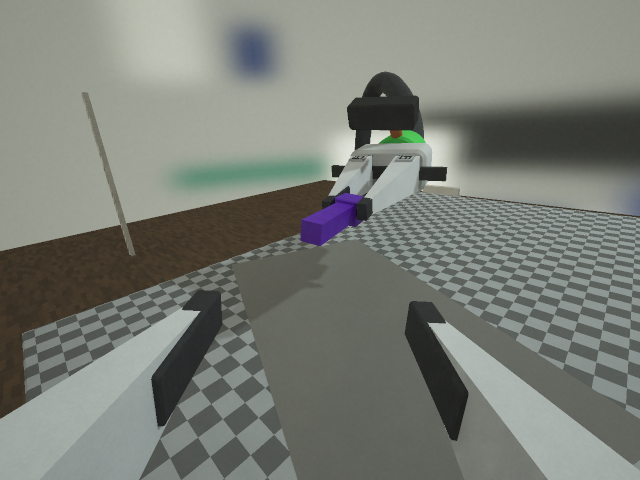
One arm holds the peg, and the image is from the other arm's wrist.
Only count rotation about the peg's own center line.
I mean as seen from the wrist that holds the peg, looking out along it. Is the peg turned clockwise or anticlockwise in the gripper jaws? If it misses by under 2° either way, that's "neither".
anticlockwise

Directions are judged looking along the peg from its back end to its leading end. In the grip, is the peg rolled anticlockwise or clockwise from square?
anticlockwise
